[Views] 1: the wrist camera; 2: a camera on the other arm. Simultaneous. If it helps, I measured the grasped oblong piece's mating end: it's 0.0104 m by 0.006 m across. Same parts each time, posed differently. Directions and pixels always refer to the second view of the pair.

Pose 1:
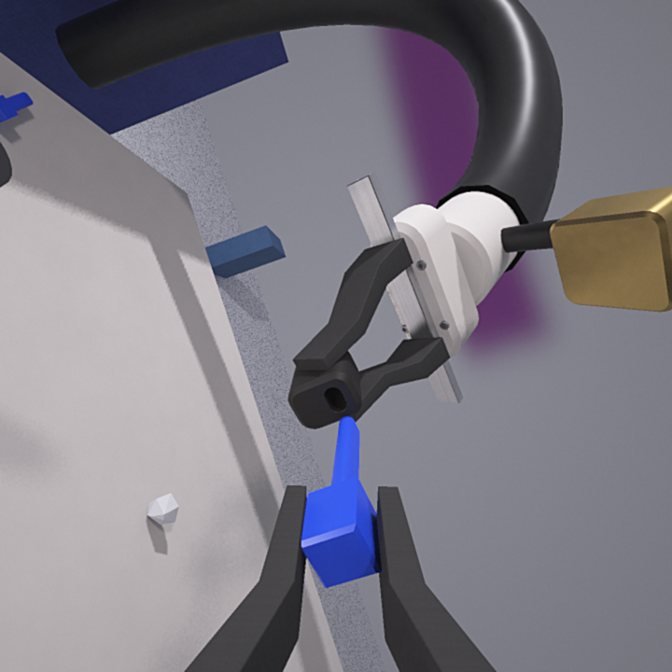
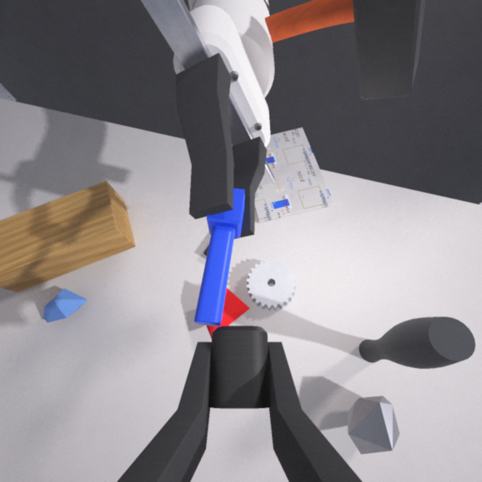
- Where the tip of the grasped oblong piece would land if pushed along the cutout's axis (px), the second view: (206, 328)

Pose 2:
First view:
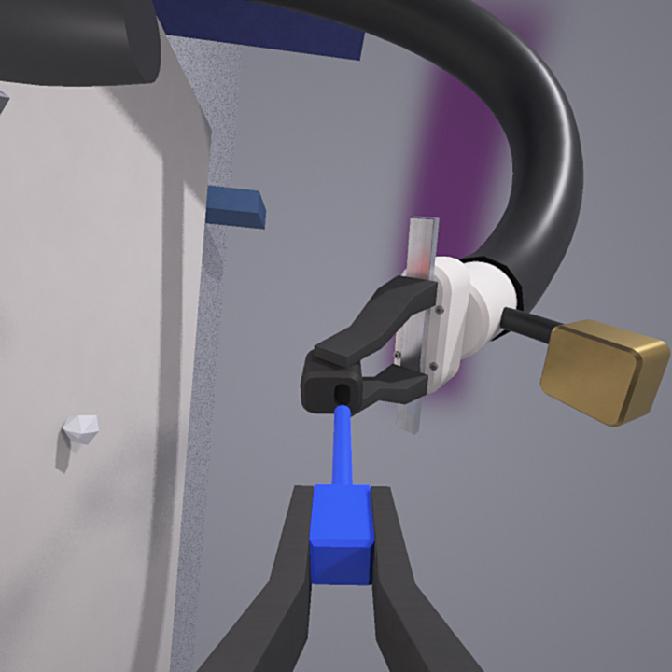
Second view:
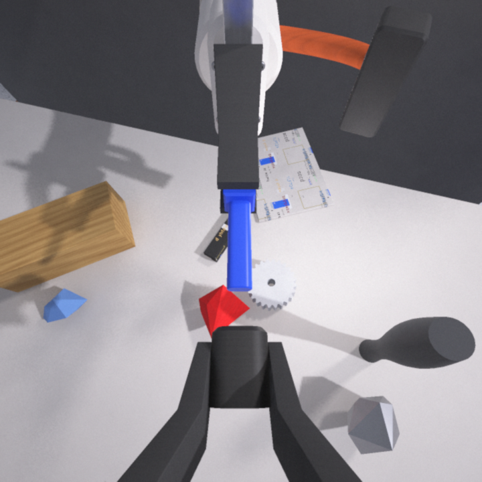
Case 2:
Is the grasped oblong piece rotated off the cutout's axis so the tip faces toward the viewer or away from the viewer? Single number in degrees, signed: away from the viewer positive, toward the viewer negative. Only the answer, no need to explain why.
0
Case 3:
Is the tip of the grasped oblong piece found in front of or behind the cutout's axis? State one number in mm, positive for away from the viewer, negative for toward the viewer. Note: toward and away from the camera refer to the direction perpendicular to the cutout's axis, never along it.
0
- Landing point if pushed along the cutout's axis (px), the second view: (239, 329)
